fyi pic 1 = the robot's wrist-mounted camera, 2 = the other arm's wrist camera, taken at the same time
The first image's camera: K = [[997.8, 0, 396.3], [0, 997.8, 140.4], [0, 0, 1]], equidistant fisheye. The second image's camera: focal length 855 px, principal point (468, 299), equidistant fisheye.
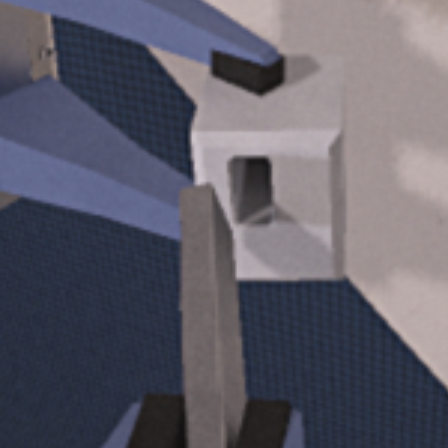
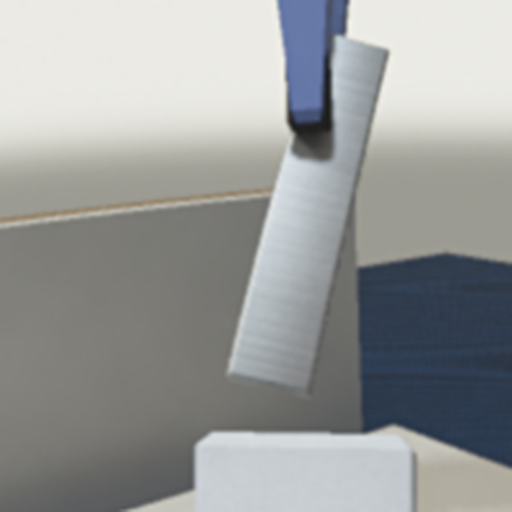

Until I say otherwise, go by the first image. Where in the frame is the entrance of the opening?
(252, 193)
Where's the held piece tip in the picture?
(206, 211)
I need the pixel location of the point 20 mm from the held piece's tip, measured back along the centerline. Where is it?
(210, 290)
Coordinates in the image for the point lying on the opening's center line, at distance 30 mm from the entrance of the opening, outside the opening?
(237, 289)
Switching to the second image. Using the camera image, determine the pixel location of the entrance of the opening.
(282, 436)
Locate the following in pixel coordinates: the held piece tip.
(268, 386)
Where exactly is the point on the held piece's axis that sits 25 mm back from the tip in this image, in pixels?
(300, 252)
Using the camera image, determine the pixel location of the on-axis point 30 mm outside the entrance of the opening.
(287, 271)
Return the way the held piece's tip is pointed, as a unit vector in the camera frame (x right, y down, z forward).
[-0.16, 0.93, -0.34]
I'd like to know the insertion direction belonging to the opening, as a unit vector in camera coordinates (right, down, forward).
[0.01, 0.98, -0.20]
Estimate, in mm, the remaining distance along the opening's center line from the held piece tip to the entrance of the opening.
8 mm
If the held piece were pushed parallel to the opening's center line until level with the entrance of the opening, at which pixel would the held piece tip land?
(267, 433)
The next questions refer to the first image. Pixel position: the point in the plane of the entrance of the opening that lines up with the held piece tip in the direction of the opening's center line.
(212, 188)
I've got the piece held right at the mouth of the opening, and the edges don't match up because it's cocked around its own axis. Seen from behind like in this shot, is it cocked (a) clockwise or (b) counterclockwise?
b
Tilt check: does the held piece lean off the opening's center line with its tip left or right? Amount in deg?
left, 9.8°
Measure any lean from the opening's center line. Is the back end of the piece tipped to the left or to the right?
right
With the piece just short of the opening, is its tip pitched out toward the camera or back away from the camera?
Out toward the camera
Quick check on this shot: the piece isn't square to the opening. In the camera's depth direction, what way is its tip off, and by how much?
Toward the camera, 7.6°
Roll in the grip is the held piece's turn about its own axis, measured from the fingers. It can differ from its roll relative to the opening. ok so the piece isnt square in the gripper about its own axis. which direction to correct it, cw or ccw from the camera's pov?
cw
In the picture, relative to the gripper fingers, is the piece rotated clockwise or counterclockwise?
It's rotated counterclockwise.
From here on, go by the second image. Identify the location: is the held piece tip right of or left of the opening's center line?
left
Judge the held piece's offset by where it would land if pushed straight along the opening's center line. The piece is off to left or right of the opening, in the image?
Left
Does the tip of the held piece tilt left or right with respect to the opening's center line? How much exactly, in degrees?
left, 11.0°
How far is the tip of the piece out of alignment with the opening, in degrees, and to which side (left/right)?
11.0 degrees, left
